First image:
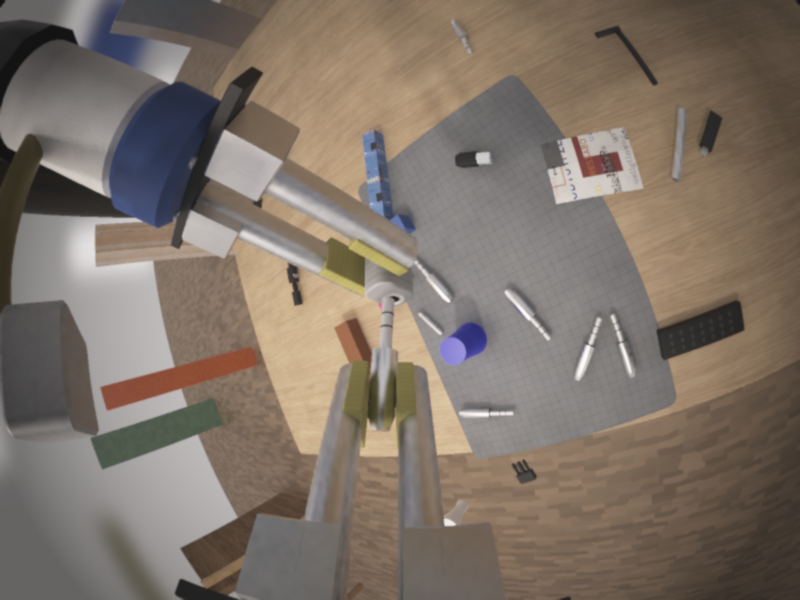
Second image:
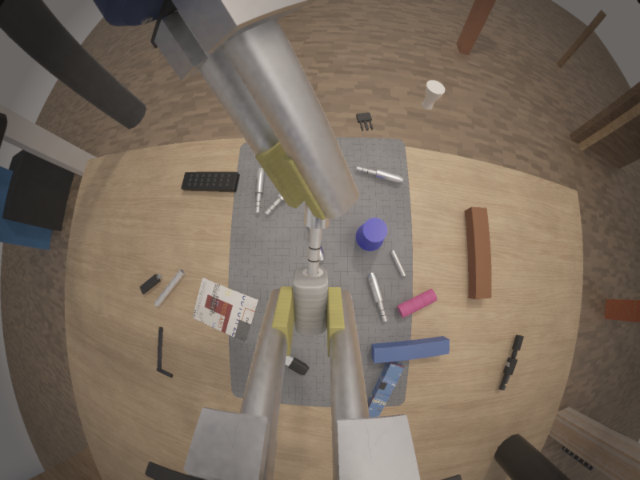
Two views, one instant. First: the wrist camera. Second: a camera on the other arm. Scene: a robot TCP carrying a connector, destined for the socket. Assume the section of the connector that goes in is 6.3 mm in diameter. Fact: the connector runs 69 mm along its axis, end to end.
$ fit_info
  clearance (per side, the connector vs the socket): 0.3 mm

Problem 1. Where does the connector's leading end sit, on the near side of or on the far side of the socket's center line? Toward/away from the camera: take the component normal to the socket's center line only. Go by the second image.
near side
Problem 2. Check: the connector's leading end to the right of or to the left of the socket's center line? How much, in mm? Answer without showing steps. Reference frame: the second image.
0 mm
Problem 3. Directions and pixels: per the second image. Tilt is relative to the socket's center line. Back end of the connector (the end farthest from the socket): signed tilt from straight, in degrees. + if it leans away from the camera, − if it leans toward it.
-4°
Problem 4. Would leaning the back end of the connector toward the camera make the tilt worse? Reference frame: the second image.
Yes
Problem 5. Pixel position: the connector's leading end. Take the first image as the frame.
(388, 299)
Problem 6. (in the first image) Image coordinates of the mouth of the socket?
(393, 299)
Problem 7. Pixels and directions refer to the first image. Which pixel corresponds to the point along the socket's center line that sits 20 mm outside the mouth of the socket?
(395, 332)
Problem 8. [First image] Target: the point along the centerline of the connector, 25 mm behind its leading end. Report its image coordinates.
(385, 342)
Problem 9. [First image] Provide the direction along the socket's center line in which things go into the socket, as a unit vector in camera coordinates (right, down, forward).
[-0.06, -0.88, 0.47]
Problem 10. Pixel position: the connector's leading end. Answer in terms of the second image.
(312, 273)
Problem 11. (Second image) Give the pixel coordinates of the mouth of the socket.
(312, 272)
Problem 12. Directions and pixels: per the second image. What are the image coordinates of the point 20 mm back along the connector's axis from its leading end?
(315, 241)
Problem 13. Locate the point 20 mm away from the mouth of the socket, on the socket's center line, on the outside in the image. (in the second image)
(312, 240)
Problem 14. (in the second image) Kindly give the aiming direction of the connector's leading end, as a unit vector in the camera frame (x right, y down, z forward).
[-0.08, 0.89, 0.44]
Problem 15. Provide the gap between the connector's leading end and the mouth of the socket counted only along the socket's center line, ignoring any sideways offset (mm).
1
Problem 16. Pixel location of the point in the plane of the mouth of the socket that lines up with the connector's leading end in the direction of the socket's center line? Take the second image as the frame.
(312, 275)
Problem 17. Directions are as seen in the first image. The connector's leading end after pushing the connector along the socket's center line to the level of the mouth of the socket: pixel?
(388, 297)
